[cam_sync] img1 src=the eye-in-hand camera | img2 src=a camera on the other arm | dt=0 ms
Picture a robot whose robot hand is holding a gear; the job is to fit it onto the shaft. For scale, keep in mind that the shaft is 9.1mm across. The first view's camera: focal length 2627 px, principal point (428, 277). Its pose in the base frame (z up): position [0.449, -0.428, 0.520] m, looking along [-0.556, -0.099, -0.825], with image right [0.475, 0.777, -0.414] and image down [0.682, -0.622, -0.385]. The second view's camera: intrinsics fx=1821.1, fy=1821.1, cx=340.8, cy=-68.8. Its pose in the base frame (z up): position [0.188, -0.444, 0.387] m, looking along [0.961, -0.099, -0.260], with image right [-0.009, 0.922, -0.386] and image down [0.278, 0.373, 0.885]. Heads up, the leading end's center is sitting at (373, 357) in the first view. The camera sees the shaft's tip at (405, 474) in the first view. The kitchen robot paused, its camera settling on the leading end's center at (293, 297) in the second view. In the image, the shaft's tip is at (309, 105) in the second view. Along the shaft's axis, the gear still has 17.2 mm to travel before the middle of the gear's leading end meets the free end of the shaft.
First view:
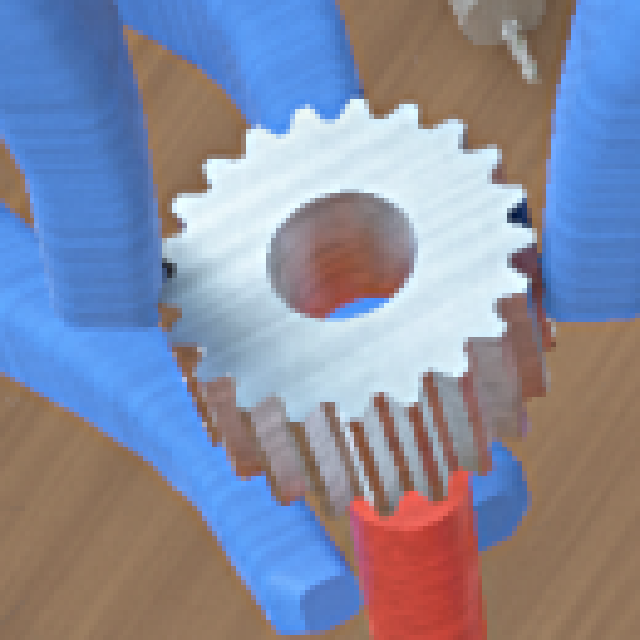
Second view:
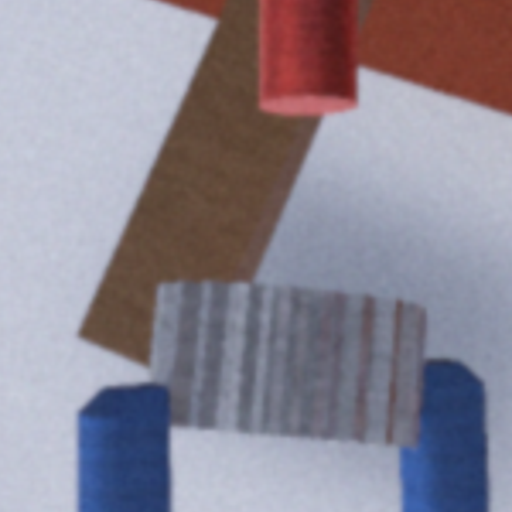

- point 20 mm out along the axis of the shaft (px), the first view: (381, 309)
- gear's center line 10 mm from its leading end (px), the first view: (347, 273)
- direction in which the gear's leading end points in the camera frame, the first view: [0.15, 0.55, 0.82]
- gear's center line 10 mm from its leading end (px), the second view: (283, 412)
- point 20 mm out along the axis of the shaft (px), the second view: (310, 328)
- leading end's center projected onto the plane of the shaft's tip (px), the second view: (292, 108)
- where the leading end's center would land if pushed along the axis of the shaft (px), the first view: (395, 496)
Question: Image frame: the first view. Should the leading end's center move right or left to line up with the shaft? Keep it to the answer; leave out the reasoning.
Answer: right
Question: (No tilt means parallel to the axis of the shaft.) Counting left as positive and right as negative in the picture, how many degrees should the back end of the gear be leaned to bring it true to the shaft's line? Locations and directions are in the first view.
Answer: -4.7°
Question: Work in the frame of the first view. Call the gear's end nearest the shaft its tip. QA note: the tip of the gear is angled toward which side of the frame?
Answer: Right
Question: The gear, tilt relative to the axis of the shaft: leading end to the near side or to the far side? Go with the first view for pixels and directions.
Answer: far side
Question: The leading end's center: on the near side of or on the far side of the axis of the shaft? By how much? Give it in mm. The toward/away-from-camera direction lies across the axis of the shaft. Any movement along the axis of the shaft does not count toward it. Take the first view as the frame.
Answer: 1.7 mm to the near side
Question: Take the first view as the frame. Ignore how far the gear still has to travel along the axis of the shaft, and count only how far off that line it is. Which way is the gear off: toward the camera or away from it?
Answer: Toward the camera, 1.7 mm.
